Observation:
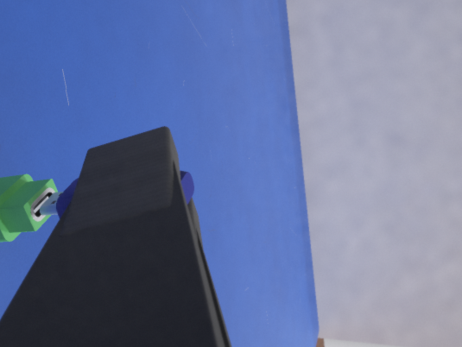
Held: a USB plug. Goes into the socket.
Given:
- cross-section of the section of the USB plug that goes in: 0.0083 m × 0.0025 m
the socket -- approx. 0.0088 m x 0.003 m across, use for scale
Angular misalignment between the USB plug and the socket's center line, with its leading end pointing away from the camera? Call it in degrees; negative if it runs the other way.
0
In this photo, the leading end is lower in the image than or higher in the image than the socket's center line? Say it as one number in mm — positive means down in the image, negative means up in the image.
0.0
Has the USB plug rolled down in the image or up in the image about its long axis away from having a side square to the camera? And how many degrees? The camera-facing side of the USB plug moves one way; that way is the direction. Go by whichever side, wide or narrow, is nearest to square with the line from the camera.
29 deg down
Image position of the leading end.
[48, 203]
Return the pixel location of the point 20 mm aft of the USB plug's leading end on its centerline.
[119, 196]
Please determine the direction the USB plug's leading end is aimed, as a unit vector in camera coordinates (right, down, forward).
[-0.87, 0.13, 0.48]
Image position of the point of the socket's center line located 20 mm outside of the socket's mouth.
[113, 197]
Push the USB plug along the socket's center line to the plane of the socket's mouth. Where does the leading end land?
[44, 204]
